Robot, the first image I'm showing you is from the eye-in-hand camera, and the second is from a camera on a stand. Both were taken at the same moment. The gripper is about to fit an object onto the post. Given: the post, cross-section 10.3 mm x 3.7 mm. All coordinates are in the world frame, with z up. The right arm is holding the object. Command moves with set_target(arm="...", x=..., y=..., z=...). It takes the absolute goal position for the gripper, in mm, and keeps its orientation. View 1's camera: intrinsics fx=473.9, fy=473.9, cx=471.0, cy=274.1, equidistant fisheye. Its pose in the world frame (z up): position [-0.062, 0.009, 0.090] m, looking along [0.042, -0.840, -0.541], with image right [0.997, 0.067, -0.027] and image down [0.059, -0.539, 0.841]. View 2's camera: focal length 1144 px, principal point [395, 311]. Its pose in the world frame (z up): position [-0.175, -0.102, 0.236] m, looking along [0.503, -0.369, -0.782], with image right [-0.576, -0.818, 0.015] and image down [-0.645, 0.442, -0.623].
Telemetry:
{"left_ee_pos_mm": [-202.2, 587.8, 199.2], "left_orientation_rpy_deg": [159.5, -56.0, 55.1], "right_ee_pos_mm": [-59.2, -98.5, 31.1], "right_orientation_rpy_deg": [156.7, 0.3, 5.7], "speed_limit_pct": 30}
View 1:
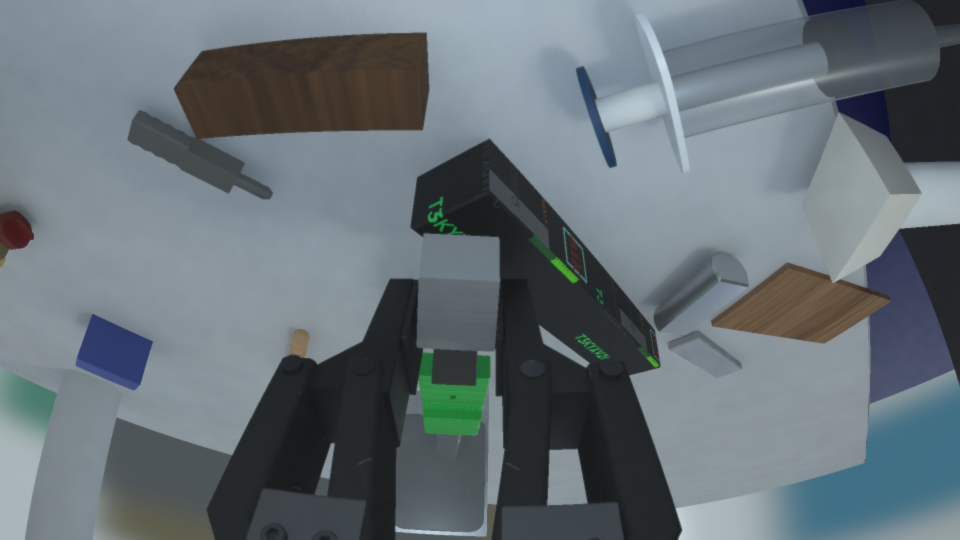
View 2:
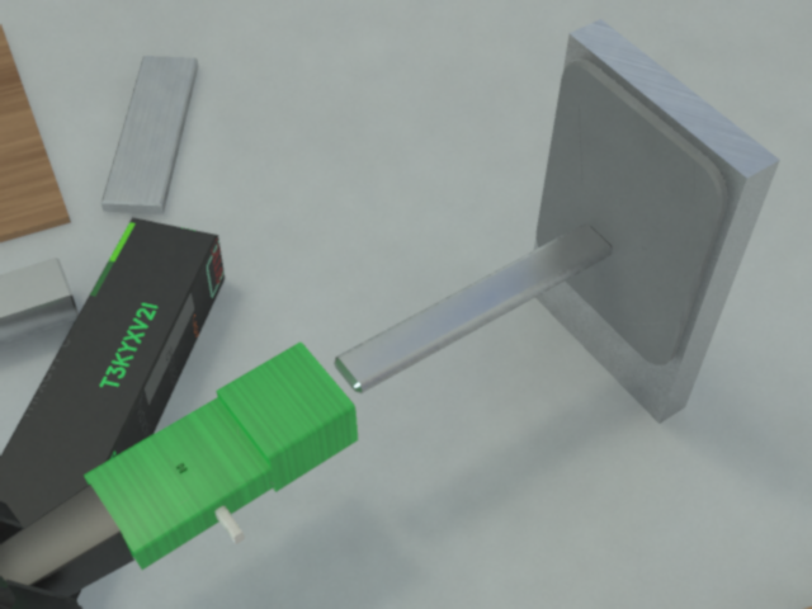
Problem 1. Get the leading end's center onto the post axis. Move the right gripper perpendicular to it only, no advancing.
set_target(arm="right", x=-59.6, y=-98.5, z=33.6)
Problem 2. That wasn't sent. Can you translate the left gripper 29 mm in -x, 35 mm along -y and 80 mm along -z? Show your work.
Now at [-202.2, 587.8, 199.2]
Move by [-29.0, -35.0, -80.0]
x: -202.2 - 29.0 = -231.2
y: 587.8 - 35.0 = 552.8
z: 199.2 - 80.0 = 119.2
Answer: set_target(arm="left", x=-231.2, y=552.8, z=119.2)
